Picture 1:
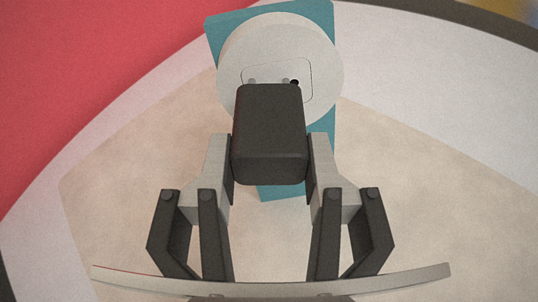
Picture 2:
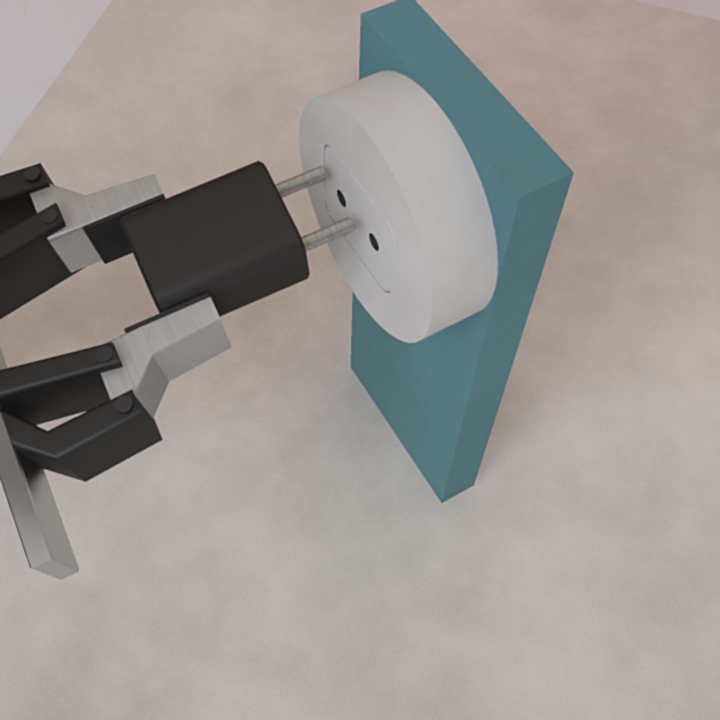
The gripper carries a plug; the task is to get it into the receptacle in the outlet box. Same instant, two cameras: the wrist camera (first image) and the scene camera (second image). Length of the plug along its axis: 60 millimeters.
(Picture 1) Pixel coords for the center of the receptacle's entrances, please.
[278, 85]

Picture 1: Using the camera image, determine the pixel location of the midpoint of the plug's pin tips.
[268, 80]

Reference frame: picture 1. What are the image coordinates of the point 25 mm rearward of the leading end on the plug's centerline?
[269, 112]

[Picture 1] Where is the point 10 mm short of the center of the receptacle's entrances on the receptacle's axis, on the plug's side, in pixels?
[280, 95]

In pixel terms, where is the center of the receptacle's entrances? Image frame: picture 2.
[357, 219]

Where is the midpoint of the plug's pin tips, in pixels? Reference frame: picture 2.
[339, 197]

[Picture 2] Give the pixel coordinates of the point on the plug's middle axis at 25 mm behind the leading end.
[259, 230]

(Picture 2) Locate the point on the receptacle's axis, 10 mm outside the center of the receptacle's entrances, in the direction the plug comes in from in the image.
[327, 232]

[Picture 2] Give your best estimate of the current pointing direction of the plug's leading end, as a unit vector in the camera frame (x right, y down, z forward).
[0.90, -0.41, 0.13]

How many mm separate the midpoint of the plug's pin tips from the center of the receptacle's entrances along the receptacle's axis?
3.5 mm

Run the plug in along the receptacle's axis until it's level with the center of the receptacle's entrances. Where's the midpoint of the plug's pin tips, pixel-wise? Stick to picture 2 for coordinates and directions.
[349, 192]

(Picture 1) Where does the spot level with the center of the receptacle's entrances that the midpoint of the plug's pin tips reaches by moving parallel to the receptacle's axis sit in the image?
[268, 76]

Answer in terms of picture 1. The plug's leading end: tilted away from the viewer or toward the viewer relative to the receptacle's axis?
toward

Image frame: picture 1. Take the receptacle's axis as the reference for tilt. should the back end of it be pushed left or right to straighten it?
right

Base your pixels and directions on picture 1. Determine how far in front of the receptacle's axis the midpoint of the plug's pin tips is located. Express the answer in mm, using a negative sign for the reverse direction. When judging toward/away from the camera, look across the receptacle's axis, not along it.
7.3

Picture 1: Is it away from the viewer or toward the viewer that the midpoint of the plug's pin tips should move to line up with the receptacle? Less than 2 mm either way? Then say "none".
away

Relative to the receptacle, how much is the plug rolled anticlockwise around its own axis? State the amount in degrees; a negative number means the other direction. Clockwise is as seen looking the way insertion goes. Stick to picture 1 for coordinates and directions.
-8

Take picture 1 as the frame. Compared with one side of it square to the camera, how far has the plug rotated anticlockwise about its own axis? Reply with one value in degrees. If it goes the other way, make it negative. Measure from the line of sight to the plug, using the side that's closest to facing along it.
0
